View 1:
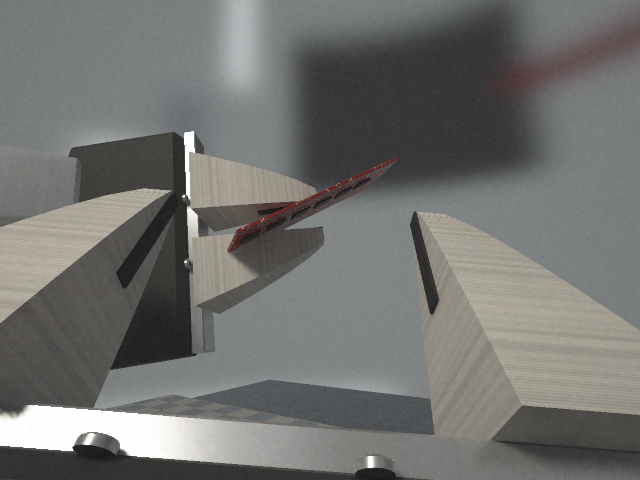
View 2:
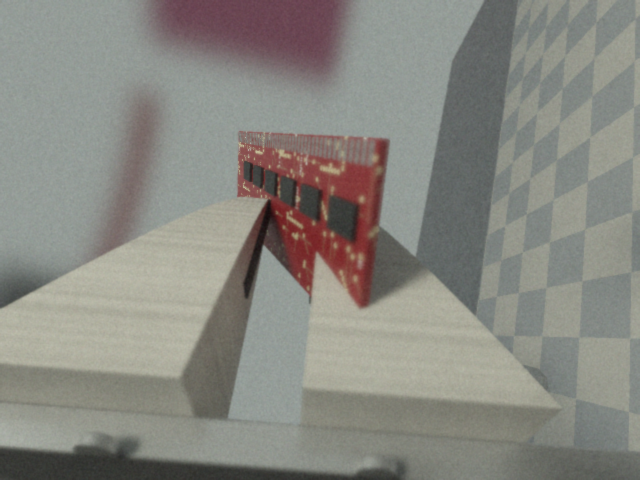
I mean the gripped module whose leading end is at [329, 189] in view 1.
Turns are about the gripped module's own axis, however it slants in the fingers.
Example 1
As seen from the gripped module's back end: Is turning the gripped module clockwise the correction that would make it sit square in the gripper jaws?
No

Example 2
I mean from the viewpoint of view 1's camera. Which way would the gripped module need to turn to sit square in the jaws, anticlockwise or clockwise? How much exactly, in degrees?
25.2 degrees clockwise

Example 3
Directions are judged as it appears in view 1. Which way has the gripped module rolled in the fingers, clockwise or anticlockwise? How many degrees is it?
25.2 degrees anticlockwise

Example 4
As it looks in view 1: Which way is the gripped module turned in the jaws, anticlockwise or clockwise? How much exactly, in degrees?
25.2 degrees anticlockwise
